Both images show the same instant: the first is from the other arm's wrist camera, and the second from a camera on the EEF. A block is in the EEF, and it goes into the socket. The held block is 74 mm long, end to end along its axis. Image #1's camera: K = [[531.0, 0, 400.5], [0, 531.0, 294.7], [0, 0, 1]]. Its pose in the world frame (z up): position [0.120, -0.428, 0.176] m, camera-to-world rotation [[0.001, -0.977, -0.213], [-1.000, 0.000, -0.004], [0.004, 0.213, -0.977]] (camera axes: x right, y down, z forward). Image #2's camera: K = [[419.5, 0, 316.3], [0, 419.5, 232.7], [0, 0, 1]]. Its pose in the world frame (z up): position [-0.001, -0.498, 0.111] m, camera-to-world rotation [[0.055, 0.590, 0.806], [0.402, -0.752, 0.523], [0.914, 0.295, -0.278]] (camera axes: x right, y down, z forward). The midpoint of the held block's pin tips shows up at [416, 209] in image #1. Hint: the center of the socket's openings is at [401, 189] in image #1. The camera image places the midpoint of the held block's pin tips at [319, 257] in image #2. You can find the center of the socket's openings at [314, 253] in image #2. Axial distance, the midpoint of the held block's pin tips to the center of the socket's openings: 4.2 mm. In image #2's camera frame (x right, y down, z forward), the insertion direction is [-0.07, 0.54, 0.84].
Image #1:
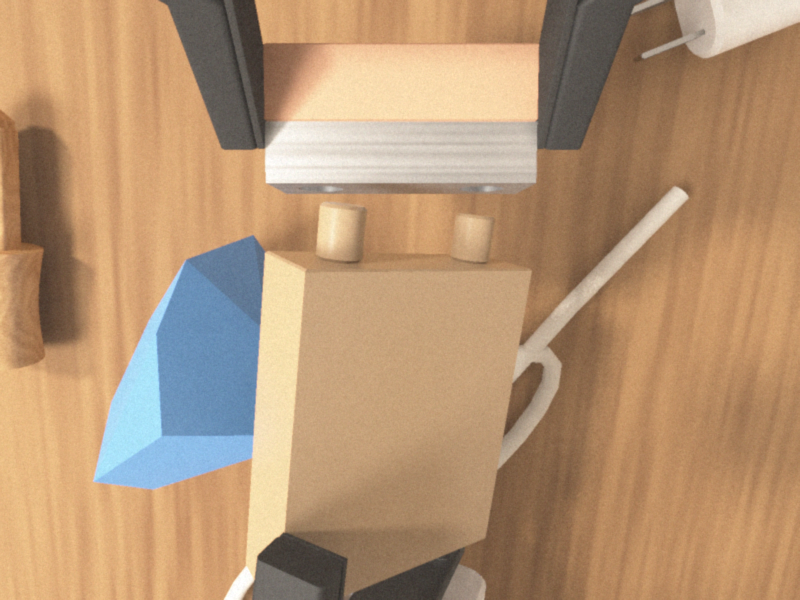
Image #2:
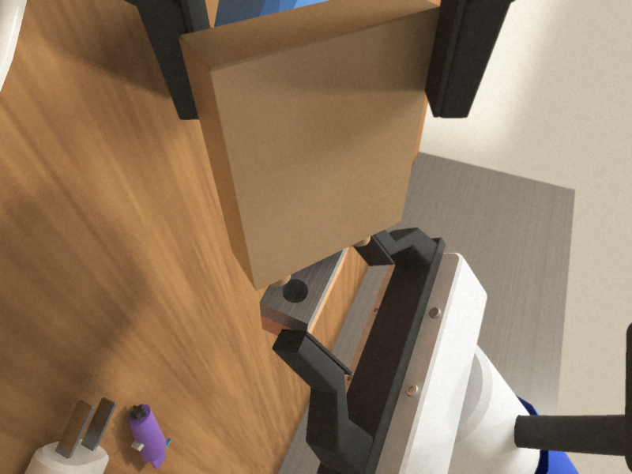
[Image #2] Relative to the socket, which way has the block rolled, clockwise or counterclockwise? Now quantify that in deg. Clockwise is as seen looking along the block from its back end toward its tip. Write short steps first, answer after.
Across its tip, its midline runs from [266, 282] to [367, 234]
Matched to the socket, that would run from [294, 303] to [340, 218]
So it's rolled about 36° clockwise
Answer: 36 degrees clockwise

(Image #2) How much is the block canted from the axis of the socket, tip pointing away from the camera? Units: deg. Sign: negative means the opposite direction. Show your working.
If it were straight, the block would be seen about 30° from end-on
It's seen about 39° from end-on
Its back end leans 39 - 30 = 9° farther from the camera, so its tip points closer to the camera
Answer: -9

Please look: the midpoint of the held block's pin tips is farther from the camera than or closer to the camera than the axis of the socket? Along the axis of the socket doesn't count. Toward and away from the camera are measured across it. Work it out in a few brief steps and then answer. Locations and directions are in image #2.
Image #2: tip at [319, 257], socket at [314, 253]
Image #1: tip at [416, 209], socket at [401, 189]
Let g be the gap along the axis, d the offset away from image #2's camera, and s the offset to the right in image #2
s ≈ 1.9 mm
In image #2 it looks -0.9 mm out along the axis: 0.51 g + 0.86 d - 0.01 s = -0.9
In image #1 it looks 3.8 mm out along the axis: 0.99 g + 0.03 d - 0.12 s = 3.8
Solving: g = 4.2 mm, d = -3.5 mm
Answer: closer

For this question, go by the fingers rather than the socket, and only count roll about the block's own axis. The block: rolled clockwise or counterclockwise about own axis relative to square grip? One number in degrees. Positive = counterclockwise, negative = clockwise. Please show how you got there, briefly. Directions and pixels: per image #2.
Across its tip, its midline runs from [266, 282] to [367, 234]
Square in the fingers, that would run from [260, 257] to [378, 257]
So it's rolled about 32° counterclockwise
Answer: 32
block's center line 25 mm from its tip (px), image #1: [400, 337]
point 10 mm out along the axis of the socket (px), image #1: [401, 241]
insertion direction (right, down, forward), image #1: [0.00, -1.00, -0.08]
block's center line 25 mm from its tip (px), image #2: [318, 201]
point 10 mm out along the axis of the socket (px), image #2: [316, 237]
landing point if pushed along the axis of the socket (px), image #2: [318, 263]
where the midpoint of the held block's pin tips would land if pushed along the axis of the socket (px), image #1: [416, 187]
